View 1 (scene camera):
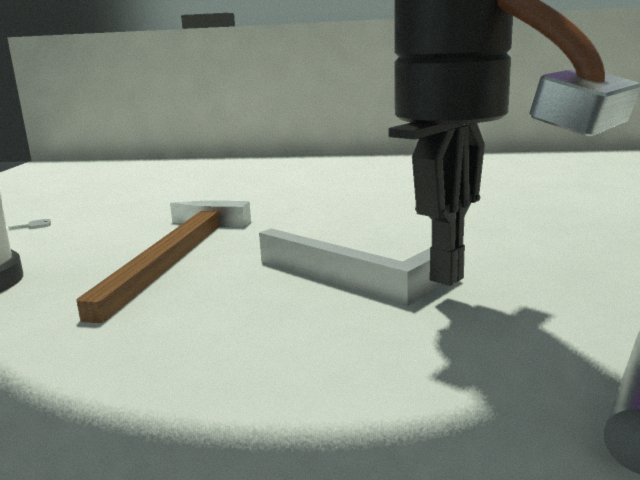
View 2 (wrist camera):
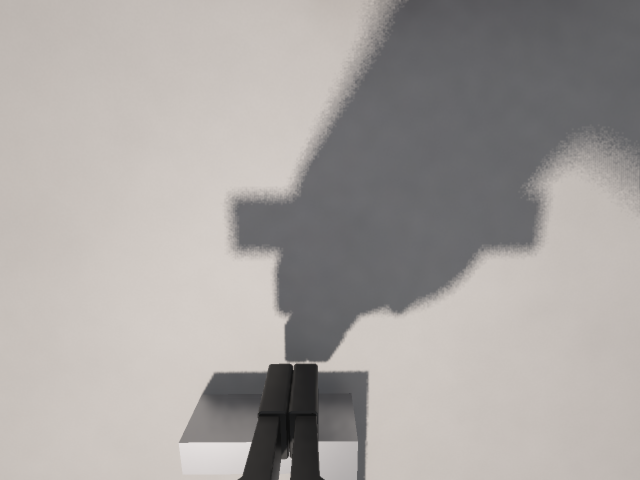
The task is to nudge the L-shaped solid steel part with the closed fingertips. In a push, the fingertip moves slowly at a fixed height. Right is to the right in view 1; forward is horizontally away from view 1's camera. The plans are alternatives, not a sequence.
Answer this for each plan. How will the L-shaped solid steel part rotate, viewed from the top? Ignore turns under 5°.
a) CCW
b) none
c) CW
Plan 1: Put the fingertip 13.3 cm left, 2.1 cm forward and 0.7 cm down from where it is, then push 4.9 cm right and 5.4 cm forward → c
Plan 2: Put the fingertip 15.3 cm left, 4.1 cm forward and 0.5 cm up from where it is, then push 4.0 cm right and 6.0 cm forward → c
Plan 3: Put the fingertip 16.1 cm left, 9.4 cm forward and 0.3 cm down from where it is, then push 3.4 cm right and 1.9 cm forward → c
